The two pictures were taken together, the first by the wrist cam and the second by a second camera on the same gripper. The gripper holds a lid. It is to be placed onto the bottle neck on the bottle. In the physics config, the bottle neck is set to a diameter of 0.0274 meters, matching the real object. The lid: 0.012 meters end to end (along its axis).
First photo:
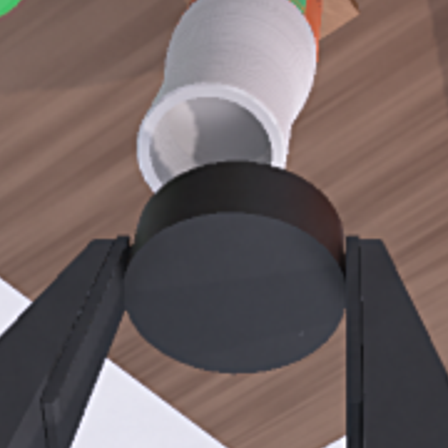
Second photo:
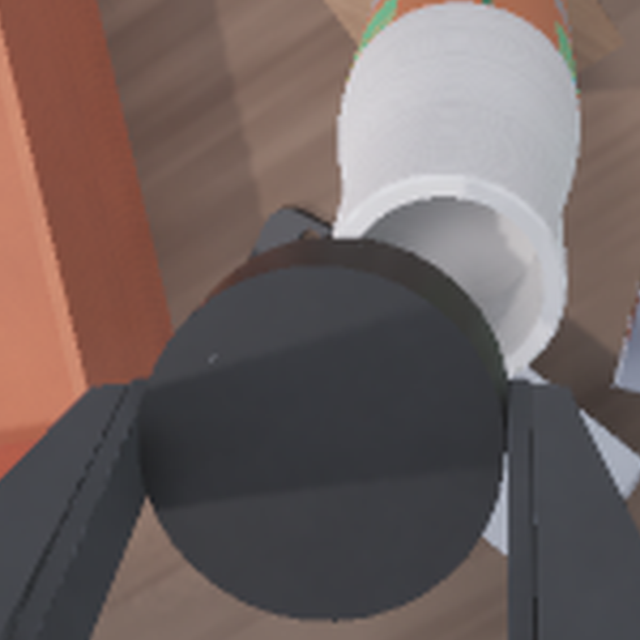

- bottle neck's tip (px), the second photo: (444, 288)
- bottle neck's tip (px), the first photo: (211, 153)
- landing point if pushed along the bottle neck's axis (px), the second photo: (368, 271)
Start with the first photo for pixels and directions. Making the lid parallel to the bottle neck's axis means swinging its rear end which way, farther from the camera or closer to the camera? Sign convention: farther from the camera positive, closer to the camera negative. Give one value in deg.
-11
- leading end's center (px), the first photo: (241, 242)
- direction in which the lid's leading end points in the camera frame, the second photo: [0.03, -0.12, 0.99]
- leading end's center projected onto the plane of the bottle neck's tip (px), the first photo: (258, 164)
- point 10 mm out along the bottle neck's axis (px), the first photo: (202, 178)
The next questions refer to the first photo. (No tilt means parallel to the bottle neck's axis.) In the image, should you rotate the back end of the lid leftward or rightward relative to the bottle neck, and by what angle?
Leftward, 5°
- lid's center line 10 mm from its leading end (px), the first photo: (236, 289)
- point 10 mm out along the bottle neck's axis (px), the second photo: (440, 331)
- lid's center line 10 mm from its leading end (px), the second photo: (324, 439)
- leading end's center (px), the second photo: (341, 400)
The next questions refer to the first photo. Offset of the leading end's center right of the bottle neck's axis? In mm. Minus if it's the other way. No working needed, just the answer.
8.8
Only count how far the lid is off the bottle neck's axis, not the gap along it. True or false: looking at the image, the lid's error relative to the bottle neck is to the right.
True
